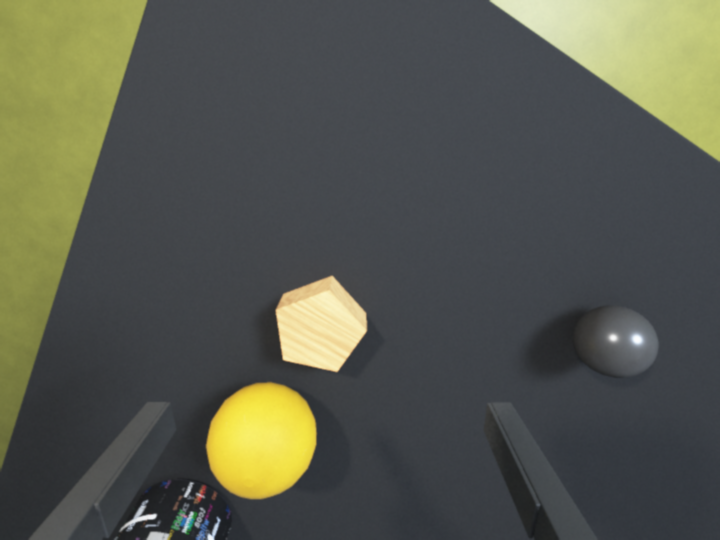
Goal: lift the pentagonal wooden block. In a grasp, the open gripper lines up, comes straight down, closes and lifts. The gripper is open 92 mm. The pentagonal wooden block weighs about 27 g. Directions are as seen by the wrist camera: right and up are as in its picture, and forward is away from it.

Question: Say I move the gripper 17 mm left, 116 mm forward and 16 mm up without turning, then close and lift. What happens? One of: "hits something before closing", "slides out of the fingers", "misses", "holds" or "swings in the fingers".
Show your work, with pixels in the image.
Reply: Open fingertips: (239, 315) and (392, 315)
Their height above the table: 16 mm
Way in: clear.
The fingers overlap it by 7 mm from their tips.
Width at the pads: 47 mm
Once gripped, the pads press on it about 20° from head-on.
Weight: about 27 g
Center of mass: (320, 324), 8 mm horizontally from the middle of where it's gripped
The pads can hold that.
Answer: holds

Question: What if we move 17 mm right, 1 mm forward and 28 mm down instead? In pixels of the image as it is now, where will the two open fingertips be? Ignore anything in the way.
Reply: (231, 509) and (539, 509)

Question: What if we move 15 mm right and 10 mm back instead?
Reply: (210, 429) and (551, 430)

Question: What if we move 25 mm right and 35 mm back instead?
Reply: (211, 481) and (662, 482)
